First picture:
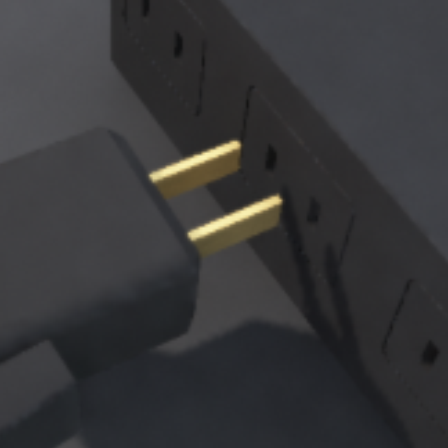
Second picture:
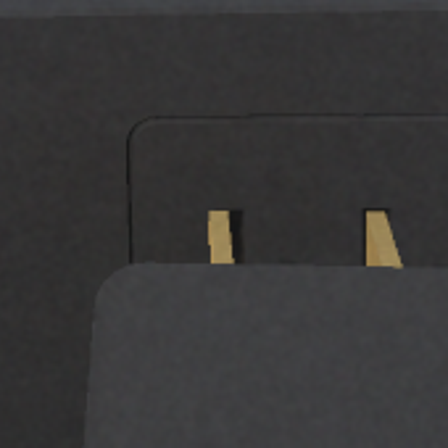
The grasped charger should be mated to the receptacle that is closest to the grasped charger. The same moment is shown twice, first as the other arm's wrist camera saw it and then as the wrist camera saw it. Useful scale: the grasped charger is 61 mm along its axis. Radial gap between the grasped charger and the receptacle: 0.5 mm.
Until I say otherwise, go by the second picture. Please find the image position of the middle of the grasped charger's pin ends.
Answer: (296, 245)
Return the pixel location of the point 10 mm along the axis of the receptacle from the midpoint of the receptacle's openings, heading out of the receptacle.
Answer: (321, 316)
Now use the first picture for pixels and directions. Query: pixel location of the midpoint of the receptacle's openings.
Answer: (291, 187)
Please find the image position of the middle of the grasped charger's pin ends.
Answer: (258, 181)
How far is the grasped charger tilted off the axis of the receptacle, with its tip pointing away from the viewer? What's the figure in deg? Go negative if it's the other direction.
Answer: -1
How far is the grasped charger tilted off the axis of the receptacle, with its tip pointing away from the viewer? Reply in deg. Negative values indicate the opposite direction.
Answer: -1
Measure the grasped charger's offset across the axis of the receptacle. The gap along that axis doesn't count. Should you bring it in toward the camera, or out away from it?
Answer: Out away from it
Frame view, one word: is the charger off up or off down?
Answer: up
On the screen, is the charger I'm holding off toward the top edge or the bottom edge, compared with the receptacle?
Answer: top
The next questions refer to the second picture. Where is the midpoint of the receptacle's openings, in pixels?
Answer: (303, 248)
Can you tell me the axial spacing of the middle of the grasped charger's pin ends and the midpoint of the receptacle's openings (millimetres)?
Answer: 6.2 mm
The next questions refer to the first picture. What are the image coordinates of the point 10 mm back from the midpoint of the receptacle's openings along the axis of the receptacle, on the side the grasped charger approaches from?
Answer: (241, 210)
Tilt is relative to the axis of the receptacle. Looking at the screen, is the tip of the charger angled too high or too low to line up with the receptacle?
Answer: Too low
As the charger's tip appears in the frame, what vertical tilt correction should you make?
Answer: Tip tilted up
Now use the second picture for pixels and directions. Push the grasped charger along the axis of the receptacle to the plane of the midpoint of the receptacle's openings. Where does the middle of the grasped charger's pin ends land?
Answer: (286, 206)
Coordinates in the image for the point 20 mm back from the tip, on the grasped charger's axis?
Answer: (327, 406)
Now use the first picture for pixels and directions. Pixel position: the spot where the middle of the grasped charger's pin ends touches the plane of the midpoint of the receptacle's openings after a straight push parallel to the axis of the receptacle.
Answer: (289, 167)
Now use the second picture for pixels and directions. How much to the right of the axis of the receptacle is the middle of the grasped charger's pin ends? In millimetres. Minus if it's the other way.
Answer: -0.5
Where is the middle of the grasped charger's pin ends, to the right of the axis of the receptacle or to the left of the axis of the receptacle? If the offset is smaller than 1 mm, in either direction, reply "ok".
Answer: ok
